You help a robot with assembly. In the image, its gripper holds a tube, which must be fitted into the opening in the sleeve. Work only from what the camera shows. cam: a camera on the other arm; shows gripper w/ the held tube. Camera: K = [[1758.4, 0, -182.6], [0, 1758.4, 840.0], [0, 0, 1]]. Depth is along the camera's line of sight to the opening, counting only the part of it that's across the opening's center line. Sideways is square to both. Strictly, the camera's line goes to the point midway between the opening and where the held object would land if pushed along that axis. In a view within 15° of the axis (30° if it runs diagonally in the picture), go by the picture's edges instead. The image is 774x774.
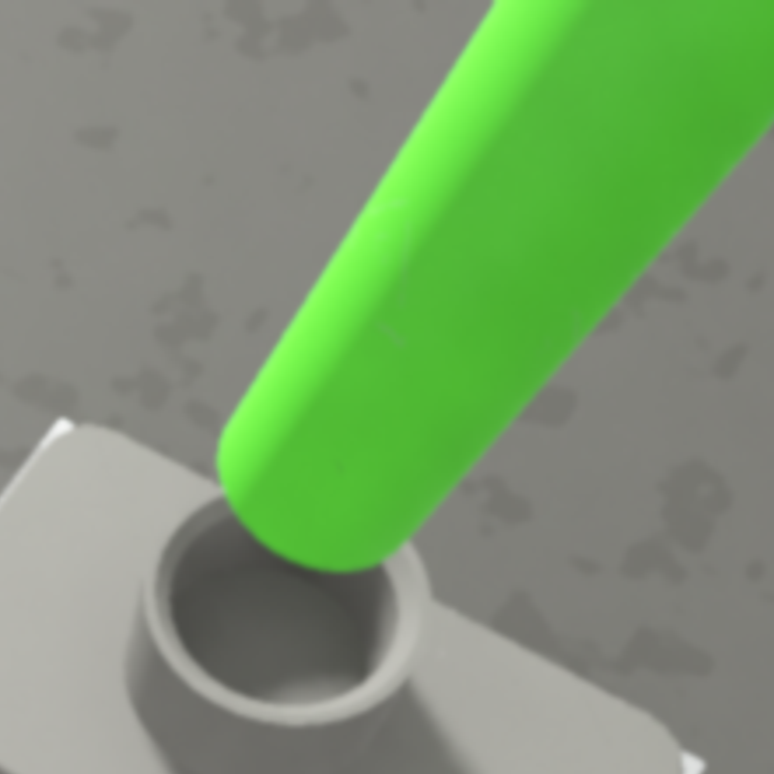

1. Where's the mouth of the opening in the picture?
[286, 596]
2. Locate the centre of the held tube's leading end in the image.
[319, 479]
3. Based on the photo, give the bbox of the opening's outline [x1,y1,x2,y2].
[172, 498, 402, 698]
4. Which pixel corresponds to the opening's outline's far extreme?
[323, 506]
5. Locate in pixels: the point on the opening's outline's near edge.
[248, 689]
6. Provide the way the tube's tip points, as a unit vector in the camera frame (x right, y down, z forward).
[-0.17, 0.38, 0.91]
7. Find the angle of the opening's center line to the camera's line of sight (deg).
32 deg
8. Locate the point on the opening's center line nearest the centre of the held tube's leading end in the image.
[338, 473]
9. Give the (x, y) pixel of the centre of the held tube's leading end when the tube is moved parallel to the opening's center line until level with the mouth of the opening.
[270, 601]
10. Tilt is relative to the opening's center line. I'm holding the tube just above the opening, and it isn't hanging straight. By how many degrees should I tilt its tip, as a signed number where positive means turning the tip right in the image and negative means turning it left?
10°
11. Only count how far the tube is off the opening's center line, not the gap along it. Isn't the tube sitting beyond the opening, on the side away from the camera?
No
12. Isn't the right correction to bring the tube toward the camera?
No
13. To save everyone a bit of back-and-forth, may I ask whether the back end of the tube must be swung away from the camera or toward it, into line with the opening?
Toward
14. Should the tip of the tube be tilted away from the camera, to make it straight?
Yes
